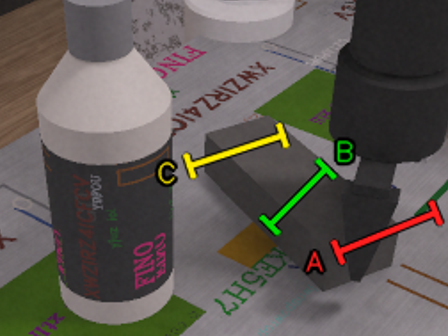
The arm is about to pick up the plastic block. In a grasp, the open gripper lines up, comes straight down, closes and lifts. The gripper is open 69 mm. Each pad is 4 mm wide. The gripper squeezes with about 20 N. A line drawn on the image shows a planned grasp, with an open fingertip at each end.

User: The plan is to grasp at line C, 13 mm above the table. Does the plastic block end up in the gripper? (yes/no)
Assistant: yes
